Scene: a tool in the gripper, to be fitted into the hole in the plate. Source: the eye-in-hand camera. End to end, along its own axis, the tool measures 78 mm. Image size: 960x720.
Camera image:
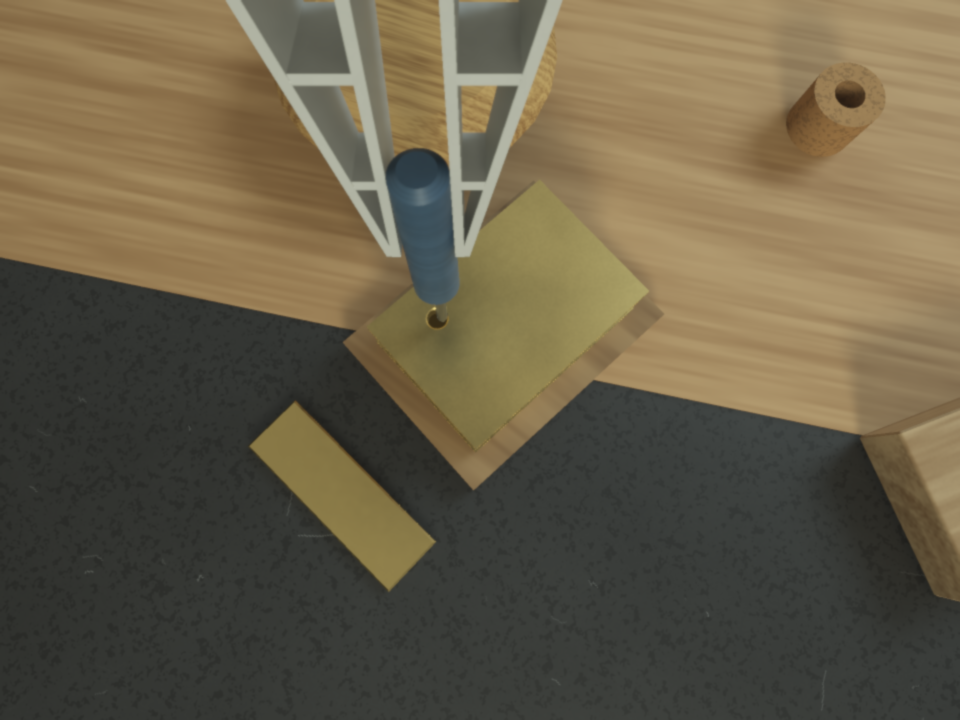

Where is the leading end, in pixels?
(443, 321)

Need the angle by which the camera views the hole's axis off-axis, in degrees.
15

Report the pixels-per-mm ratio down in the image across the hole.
3.4

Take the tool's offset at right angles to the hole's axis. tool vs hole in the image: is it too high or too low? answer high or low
low

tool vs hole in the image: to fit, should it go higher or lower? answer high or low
high

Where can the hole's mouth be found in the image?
(437, 318)

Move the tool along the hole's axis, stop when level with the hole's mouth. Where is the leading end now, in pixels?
(443, 323)

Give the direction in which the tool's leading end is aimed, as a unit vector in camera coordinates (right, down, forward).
[0.00, 0.27, 0.96]

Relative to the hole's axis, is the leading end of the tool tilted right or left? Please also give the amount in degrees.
1° right

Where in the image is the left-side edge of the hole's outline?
(426, 318)

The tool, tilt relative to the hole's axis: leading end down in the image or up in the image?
down

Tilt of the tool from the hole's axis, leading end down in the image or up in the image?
down

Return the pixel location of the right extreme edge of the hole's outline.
(447, 318)

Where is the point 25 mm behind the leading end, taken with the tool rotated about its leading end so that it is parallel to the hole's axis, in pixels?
(438, 296)
